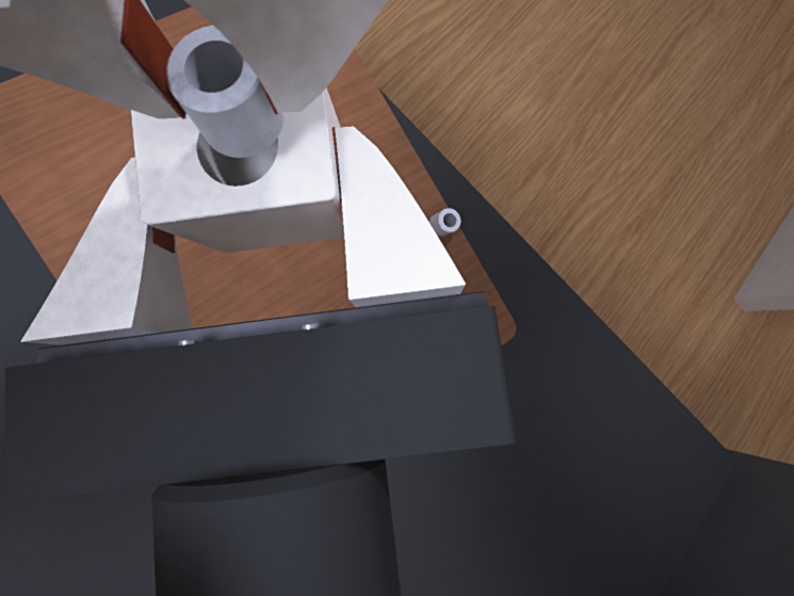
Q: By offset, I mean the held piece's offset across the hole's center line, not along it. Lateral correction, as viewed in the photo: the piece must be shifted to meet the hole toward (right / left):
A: Left

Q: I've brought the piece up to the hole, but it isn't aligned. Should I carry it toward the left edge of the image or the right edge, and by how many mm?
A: The left edge, 5 mm

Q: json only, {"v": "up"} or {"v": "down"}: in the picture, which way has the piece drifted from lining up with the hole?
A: {"v": "up"}

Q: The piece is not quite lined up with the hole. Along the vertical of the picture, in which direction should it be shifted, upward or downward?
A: Downward

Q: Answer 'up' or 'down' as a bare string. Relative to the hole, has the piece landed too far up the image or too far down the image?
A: up

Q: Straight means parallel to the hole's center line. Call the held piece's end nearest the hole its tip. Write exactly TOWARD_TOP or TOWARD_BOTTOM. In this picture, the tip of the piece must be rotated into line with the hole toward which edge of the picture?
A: TOWARD_TOP

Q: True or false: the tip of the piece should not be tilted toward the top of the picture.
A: False

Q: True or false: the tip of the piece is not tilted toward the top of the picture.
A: True
